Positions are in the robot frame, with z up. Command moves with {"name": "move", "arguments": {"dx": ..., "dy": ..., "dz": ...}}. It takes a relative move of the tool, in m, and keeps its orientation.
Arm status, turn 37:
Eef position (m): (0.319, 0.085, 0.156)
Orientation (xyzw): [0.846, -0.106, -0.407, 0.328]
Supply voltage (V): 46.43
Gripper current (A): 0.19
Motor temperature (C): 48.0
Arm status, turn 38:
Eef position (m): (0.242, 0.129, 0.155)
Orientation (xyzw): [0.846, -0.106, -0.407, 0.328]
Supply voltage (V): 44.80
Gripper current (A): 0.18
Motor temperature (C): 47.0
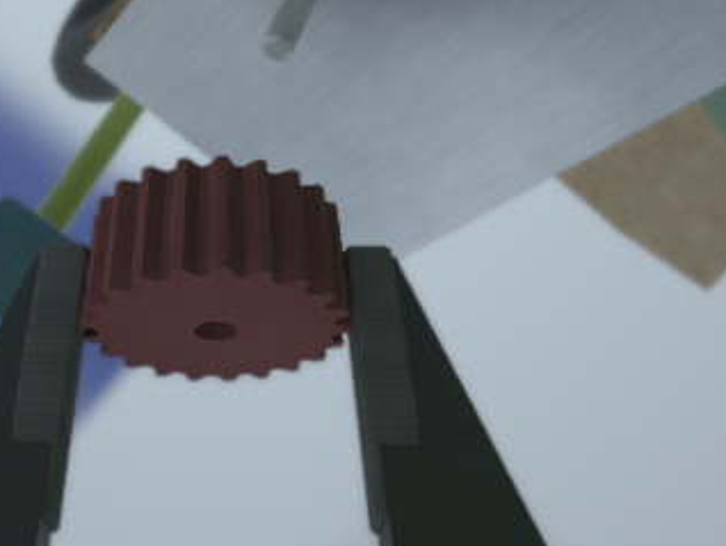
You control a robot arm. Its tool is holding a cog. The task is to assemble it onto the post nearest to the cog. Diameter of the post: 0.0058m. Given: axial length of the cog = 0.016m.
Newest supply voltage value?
44.80 V

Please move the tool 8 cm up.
{"name": "move", "arguments": {"dx": 0.000, "dy": 0.000, "dz": 0.080}}
